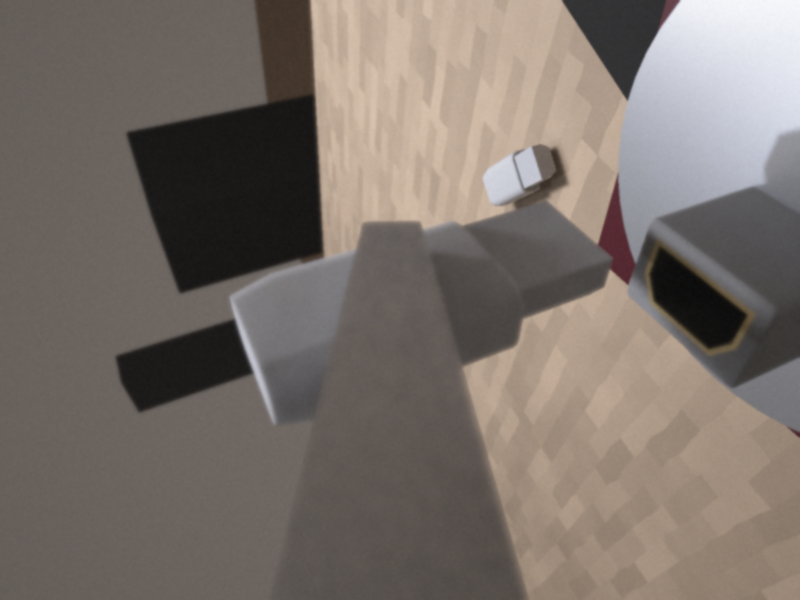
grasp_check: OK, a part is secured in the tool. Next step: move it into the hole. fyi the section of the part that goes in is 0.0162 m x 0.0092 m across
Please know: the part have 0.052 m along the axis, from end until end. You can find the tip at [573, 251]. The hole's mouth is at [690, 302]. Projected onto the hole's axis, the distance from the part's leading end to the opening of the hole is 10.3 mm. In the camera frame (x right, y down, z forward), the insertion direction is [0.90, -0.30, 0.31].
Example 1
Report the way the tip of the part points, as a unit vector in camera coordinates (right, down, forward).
[0.90, -0.30, 0.31]
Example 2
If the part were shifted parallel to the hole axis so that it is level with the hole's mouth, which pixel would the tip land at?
[625, 233]
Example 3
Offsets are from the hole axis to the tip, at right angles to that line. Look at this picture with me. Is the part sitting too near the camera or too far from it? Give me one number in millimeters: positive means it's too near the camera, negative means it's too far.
-7.6 mm
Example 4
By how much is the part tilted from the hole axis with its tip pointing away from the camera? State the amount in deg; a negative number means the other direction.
0
